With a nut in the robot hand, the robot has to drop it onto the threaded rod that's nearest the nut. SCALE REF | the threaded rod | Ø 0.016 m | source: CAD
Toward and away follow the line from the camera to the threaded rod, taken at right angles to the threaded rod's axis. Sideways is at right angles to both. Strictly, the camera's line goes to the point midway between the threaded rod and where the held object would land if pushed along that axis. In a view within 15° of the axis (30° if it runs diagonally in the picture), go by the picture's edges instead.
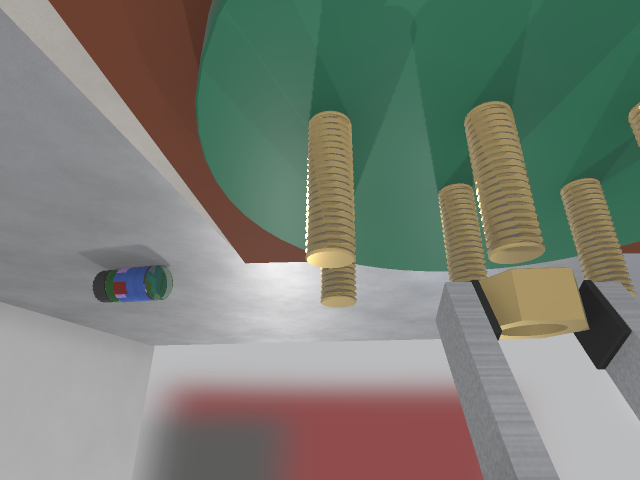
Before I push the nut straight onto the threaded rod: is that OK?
Yes. It's lined up and straight, so push it straight on.

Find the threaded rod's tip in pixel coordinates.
(516, 255)

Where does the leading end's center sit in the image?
(522, 282)

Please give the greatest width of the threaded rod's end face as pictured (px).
54 px

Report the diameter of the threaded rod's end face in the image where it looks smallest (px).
17 px

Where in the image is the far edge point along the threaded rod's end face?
(517, 263)

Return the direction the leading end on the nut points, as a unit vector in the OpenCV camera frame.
[0.00, -0.91, 0.41]

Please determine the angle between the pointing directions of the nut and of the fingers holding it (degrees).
29°

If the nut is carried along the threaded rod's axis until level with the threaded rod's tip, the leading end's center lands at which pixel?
(516, 255)
